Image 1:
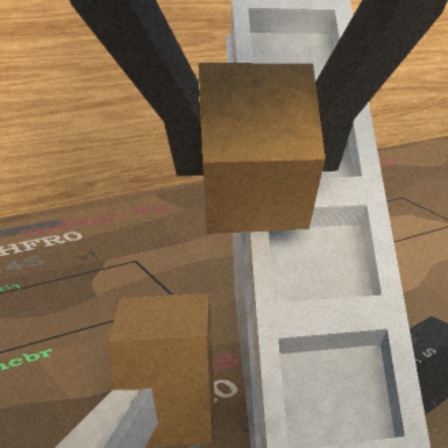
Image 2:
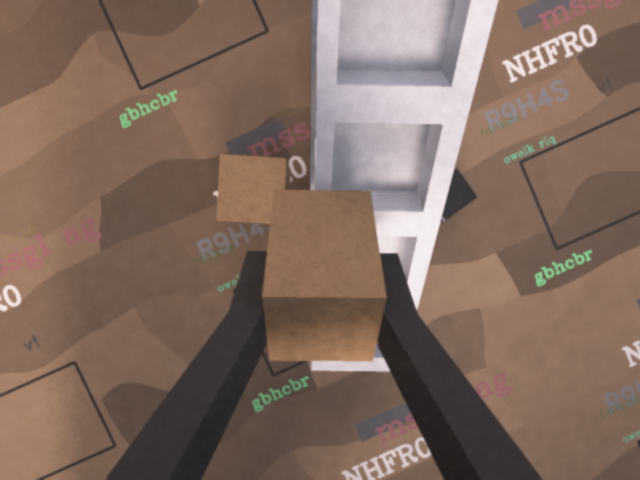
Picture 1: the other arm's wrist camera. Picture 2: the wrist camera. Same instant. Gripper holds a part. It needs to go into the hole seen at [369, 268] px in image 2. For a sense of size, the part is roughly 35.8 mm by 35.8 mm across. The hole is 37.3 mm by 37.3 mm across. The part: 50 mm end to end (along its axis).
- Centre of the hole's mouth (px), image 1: (323, 251)
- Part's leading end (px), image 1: (255, 187)
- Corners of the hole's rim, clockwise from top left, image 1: (266, 209), (367, 204), (381, 294), (274, 303)
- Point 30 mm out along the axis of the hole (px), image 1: (332, 208)
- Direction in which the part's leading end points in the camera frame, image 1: [-0.22, 0.44, 0.87]
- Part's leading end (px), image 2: (321, 225)
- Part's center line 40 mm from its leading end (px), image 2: (322, 306)
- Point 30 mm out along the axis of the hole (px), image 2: (376, 321)
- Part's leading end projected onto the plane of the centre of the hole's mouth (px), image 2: (321, 220)
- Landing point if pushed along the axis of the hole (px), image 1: (255, 191)
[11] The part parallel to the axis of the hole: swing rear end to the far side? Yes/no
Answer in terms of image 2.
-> No
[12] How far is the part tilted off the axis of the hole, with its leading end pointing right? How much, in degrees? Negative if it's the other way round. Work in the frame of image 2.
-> 0
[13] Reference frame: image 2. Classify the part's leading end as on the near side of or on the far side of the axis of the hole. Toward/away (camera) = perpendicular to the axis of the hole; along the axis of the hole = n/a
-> Near side
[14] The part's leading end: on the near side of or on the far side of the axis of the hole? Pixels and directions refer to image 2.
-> Near side
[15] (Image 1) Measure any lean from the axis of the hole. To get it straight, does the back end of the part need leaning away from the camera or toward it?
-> Away from the camera
